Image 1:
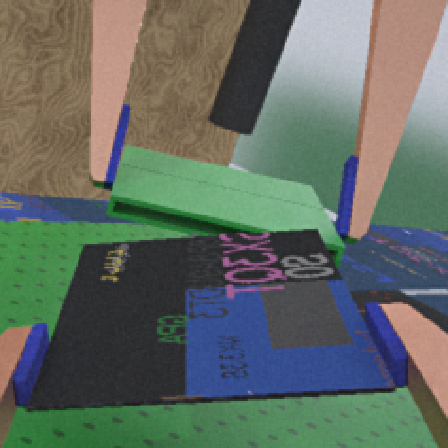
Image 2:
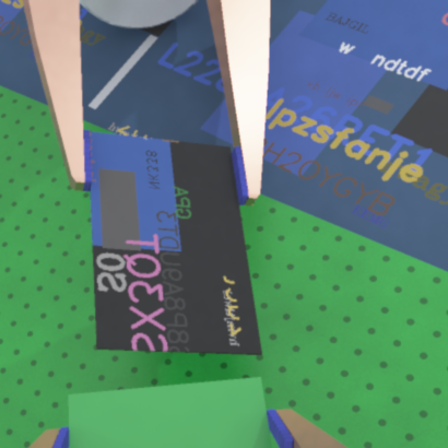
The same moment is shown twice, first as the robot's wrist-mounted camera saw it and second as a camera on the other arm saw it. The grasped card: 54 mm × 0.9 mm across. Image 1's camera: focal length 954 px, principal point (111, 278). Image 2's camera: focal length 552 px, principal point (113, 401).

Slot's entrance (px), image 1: (225, 231)
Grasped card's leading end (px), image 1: (199, 238)
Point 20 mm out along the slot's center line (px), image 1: (229, 255)
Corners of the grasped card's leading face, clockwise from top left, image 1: (89, 243), (311, 228), (311, 232), (90, 247)
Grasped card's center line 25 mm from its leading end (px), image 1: (201, 271)
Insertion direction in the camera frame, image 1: [0.07, -0.32, 0.94]
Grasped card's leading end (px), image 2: (181, 352)
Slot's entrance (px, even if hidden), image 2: (163, 389)
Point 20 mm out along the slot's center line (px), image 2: (158, 331)
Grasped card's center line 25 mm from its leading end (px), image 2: (174, 283)
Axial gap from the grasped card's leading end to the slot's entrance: 11.7 mm
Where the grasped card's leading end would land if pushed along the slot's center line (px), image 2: (185, 386)
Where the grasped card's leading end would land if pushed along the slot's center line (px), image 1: (198, 224)
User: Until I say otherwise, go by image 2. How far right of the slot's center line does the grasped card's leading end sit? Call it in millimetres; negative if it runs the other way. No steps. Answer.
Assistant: 6.7
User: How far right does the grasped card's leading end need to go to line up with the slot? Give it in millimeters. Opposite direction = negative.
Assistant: -6.7
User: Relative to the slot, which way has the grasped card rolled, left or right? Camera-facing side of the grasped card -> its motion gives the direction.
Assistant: Right
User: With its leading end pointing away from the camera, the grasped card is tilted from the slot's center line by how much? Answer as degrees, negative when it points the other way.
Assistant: 0
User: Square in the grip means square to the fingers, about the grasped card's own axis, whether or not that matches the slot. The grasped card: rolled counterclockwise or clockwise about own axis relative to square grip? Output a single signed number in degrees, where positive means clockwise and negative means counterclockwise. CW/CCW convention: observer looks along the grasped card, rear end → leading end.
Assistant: 0
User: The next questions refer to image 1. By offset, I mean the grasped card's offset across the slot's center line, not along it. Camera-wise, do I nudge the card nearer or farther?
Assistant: farther
